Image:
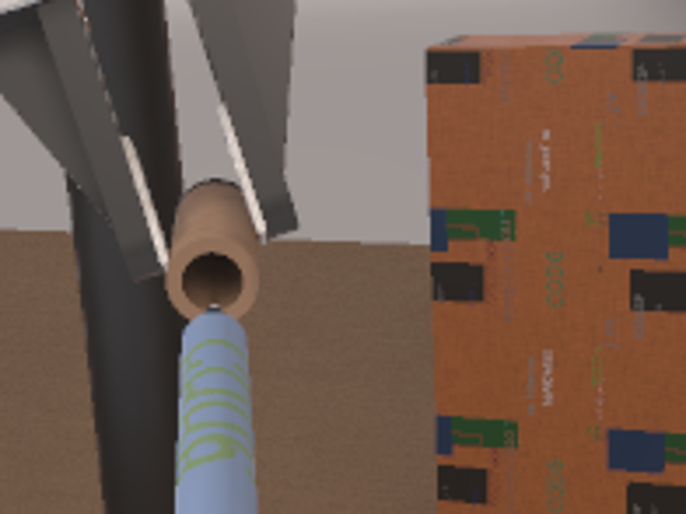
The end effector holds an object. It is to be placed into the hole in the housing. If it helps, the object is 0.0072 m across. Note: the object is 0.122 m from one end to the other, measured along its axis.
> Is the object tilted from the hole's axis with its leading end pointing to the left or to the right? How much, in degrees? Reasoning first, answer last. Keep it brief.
Leading end at [214, 306]
50 mm back along its center line: [216, 501]
If it were straight, that would be at [202, 492]
The difference has a component of 14.0 px to the right
At about 11.42 px/mm, that's 14.0 / 11.42 = 1.2 mm
Its back end leans asin(1.2 / 50) = 1° that way, so its leading end points to the left
Answer: 1° left
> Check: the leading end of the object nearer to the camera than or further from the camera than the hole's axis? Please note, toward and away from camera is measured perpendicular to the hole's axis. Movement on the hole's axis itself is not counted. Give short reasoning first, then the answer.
Leading end at [214, 306], hole at [212, 282]
Gap along the axis ≈ 15.9 mm
Pushed straight in, it lands at [216, 265]
Its miss has a component of 16.8 px nearer to the camera
Scale that way ≈ 7.59 px/mm
Offset = 16.8 / 7.59 = 2.2 mm
Answer: nearer
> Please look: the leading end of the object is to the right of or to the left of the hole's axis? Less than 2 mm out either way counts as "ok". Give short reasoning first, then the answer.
Leading end at [214, 306], hole at [212, 282]
Gap along the axis ≈ 15.9 mm
Pushed straight in, it lands at [216, 265]
Its miss has a component of 3.0 px to the right
Scale that way ≈ 7.97 px/mm
Offset = 3.0 / 7.97 = 0.4 mm
Answer: ok
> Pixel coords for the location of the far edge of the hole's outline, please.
[210, 311]
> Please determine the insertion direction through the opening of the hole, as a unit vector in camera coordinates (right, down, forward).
[-0.03, -0.38, 0.92]
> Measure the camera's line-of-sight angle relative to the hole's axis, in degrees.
18
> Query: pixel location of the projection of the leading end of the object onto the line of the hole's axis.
[209, 324]
